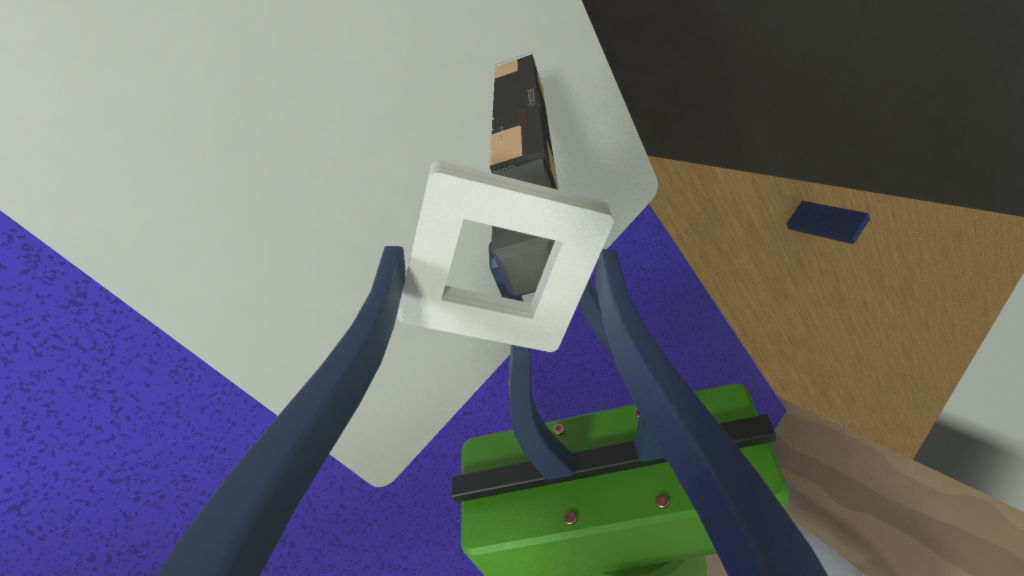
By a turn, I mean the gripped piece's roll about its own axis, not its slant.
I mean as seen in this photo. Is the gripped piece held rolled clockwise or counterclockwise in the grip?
clockwise
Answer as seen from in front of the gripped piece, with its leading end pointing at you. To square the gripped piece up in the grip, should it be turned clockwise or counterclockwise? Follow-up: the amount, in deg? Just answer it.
clockwise, 15°
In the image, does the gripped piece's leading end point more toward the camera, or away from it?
away
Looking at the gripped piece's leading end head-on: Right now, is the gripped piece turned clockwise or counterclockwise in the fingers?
counterclockwise
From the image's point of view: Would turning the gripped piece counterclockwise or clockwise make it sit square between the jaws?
counterclockwise
